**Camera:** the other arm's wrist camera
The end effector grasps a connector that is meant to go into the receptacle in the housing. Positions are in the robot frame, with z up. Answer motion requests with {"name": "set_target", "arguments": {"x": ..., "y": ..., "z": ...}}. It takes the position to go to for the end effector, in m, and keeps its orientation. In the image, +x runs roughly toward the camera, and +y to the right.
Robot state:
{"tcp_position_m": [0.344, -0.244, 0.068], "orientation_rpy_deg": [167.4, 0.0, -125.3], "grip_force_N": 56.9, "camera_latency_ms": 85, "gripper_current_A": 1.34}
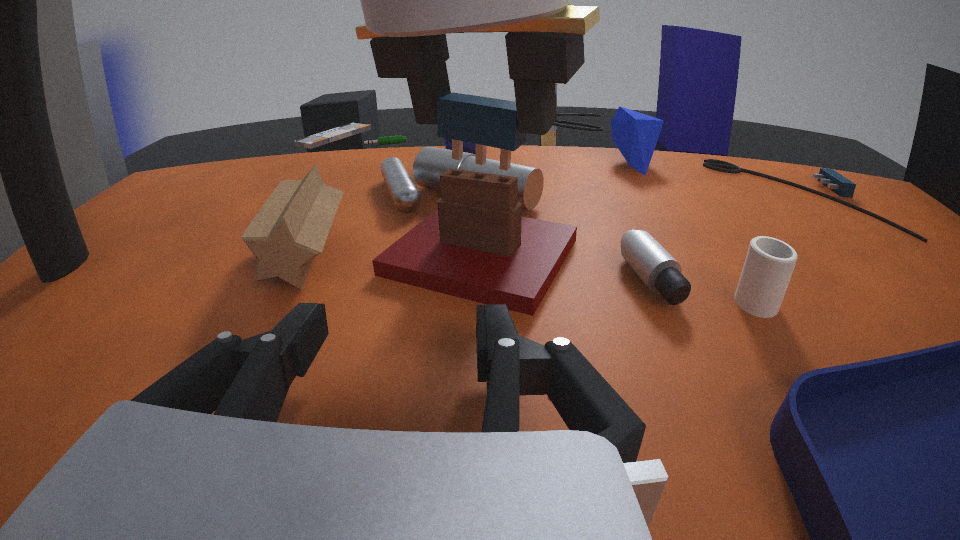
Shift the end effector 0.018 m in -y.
{"name": "set_target", "arguments": {"x": 0.344, "y": -0.262, "z": 0.068}}
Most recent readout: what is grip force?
56.9 N
